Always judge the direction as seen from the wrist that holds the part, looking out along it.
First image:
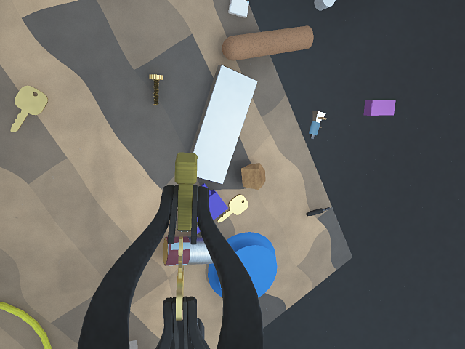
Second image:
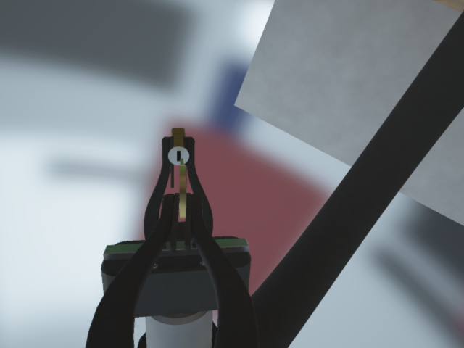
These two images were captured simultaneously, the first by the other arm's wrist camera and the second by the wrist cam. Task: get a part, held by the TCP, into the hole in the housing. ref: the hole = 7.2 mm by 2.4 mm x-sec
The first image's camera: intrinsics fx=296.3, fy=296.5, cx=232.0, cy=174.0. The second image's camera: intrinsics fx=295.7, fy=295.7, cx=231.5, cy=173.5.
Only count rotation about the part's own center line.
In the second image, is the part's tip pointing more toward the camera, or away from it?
Away
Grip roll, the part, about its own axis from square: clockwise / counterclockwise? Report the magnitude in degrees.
0°
